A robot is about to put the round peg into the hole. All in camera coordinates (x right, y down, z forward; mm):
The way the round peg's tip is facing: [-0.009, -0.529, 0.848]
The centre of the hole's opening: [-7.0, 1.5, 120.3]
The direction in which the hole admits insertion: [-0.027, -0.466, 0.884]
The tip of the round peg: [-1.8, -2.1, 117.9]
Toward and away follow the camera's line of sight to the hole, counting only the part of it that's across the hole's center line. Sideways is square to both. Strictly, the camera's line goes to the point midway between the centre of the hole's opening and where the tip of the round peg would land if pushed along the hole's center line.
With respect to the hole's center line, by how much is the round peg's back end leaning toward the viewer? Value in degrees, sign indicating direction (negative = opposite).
-4

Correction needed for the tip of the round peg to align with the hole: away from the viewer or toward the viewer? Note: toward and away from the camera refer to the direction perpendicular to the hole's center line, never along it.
Away

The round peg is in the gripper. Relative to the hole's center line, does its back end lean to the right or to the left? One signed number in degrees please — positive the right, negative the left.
-1

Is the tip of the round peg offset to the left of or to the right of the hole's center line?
Right
